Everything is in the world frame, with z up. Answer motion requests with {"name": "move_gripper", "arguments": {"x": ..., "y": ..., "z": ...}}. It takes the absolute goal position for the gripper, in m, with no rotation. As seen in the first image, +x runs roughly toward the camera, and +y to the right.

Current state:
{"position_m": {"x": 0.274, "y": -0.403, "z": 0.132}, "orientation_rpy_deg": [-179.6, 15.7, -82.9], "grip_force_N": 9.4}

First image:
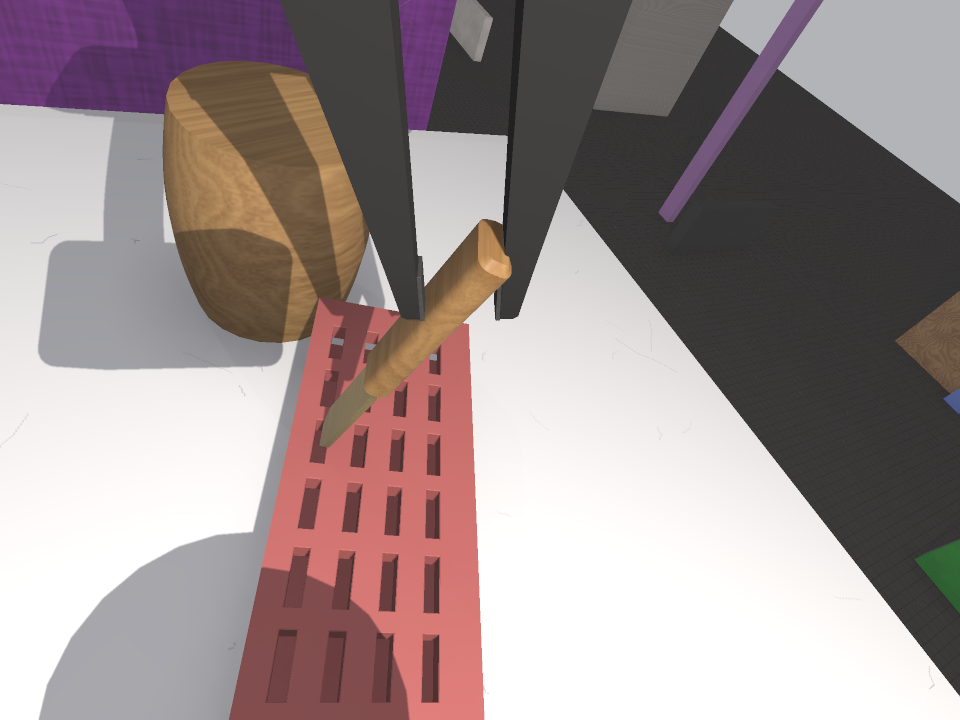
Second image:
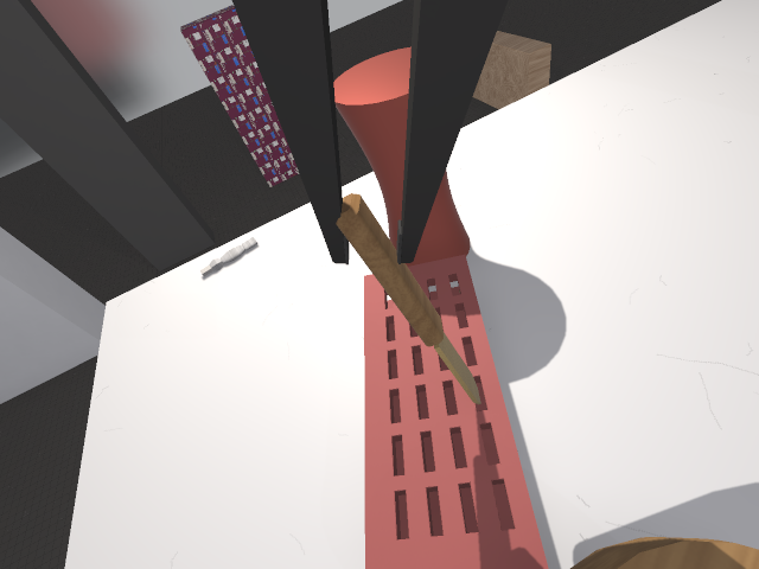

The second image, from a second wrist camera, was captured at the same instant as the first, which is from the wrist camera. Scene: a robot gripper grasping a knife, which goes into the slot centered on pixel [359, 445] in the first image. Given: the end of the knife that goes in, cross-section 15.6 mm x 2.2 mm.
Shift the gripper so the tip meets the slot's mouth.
{"name": "move_gripper", "arguments": {"x": 0.274, "y": -0.389, "z": 0.131}}
